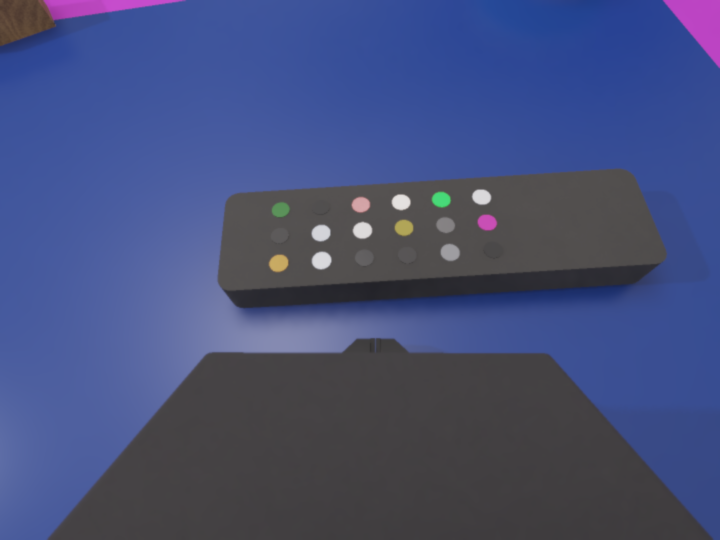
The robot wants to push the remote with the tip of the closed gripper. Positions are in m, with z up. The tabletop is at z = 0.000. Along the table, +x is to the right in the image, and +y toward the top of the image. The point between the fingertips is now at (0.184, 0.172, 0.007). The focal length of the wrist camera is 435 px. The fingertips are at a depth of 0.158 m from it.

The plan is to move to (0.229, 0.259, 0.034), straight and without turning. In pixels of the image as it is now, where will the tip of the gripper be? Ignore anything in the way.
(485, 110)

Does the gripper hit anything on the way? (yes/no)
yes

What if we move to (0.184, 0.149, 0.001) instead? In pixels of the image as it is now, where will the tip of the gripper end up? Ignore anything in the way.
(376, 415)

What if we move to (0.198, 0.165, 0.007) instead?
(416, 365)
